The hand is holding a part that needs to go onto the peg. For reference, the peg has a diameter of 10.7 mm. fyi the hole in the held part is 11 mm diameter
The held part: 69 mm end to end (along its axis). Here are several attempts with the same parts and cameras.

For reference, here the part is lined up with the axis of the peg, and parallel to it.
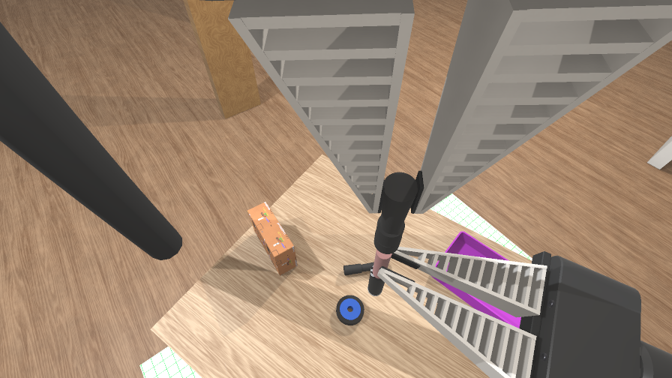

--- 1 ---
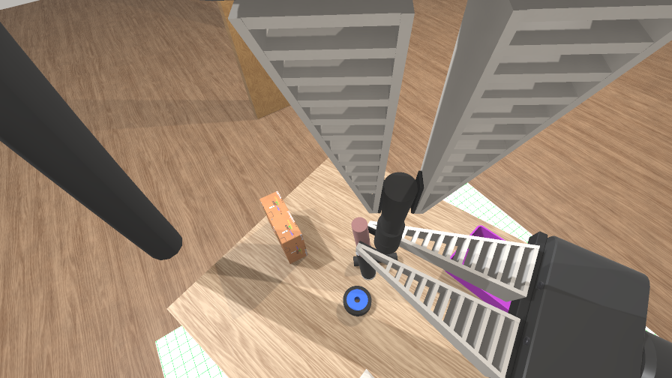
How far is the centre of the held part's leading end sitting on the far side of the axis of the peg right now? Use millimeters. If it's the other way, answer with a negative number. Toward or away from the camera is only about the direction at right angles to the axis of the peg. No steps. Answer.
-14.2

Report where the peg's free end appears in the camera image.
[359, 224]

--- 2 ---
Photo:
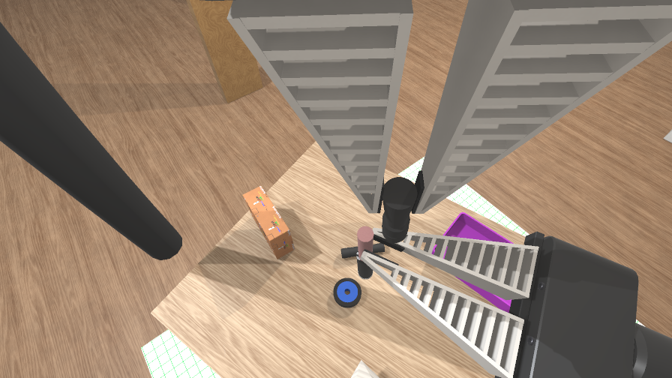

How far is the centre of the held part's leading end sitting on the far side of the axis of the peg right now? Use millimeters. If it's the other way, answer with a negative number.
4.0

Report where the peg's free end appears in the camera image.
[365, 234]
